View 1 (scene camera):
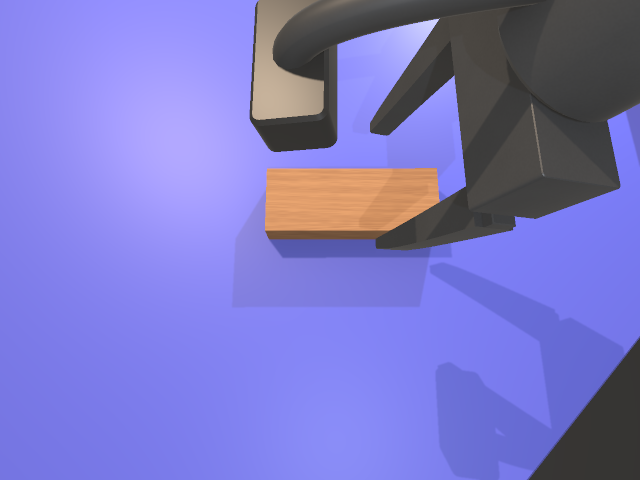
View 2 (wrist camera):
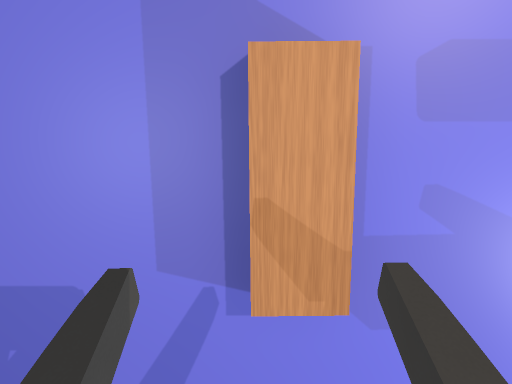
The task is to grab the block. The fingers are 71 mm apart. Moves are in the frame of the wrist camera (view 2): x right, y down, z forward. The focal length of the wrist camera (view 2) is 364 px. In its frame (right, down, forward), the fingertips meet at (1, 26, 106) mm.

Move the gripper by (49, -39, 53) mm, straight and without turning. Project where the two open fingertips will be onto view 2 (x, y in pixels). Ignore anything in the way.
(288, 162) and (450, 159)

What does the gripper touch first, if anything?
Nothing

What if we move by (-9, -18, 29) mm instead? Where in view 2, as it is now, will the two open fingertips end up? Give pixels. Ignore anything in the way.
(138, 215) and (329, 211)

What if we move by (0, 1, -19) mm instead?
(110, 306) and (406, 299)
